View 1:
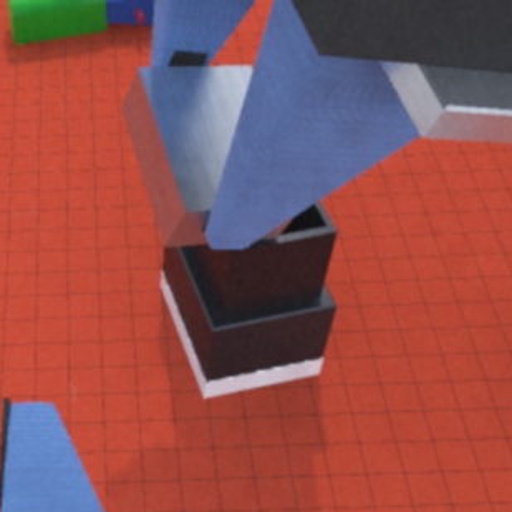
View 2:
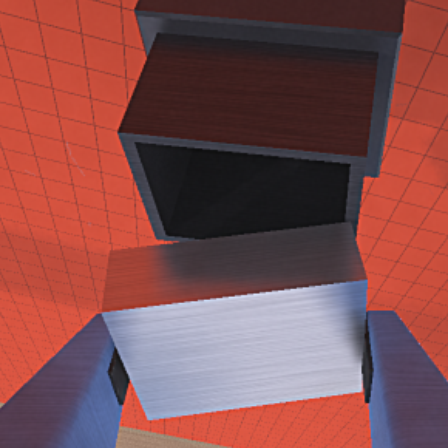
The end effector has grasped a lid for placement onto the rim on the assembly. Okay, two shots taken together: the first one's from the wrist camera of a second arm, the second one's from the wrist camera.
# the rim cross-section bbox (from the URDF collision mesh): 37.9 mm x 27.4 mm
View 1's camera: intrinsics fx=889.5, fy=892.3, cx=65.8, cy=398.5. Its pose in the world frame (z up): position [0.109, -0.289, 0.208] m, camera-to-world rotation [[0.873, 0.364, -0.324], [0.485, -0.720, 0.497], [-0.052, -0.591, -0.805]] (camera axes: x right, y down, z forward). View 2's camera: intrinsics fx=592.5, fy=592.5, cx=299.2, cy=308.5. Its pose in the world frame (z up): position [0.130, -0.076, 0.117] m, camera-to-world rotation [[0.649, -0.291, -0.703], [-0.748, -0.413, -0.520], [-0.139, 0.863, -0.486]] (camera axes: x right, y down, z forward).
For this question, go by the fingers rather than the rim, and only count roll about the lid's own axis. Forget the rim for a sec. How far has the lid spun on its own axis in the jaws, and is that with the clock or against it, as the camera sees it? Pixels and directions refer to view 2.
2 degrees against the clock

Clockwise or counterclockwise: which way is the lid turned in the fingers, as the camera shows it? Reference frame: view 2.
counterclockwise

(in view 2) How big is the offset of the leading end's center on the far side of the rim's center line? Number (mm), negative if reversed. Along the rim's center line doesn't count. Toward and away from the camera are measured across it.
16.1

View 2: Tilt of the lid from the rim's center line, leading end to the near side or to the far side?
far side

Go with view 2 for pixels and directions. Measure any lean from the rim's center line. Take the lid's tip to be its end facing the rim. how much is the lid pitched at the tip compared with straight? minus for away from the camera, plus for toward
-17°

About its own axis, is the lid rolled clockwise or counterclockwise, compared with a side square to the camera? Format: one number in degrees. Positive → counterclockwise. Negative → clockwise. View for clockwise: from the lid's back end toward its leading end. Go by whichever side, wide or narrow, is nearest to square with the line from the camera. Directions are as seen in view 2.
3

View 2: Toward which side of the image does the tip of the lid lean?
Left

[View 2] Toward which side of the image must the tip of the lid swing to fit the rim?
Right
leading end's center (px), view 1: [197, 173]
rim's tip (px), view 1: [257, 191]
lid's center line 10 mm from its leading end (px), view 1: [212, 147]
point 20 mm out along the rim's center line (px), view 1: [267, 125]
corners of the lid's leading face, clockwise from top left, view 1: [120, 109], [227, 106], [276, 239], [163, 248]
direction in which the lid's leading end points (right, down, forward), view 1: [-0.23, 0.40, 0.89]
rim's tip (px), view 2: [247, 203]
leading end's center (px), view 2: [241, 296]
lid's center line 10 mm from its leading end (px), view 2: [245, 337]
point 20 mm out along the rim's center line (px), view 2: [223, 305]
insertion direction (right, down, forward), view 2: [0.14, -0.86, 0.49]
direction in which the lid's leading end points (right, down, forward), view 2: [-0.13, -0.73, 0.67]
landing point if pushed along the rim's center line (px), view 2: [250, 257]
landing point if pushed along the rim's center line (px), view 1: [195, 200]

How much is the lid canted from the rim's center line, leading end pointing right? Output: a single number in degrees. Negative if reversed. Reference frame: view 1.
-18
